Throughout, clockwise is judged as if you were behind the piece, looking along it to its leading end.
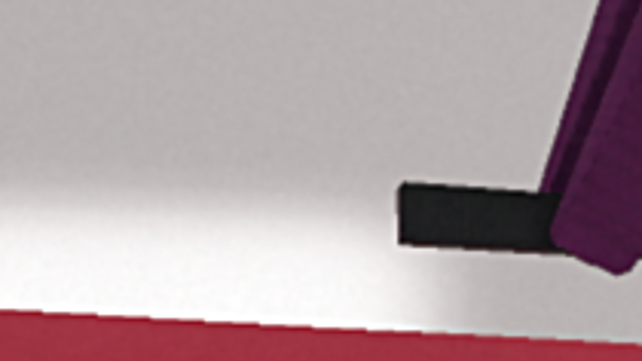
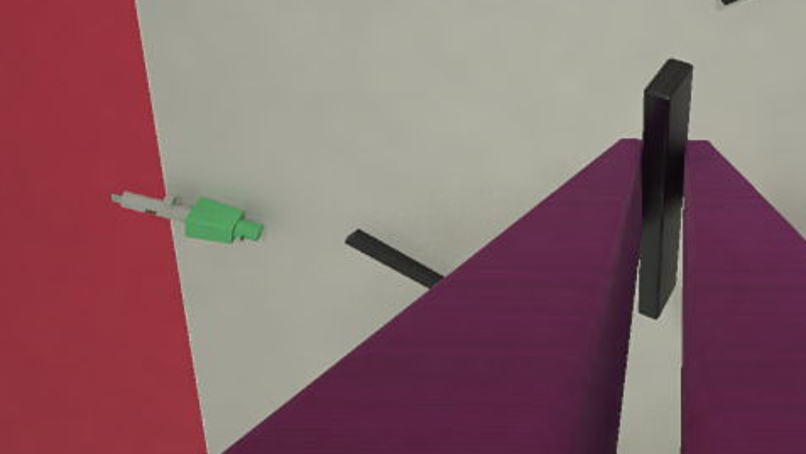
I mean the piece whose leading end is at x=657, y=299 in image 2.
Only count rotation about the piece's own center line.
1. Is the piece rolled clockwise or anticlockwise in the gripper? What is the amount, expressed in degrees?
22.1 degrees clockwise
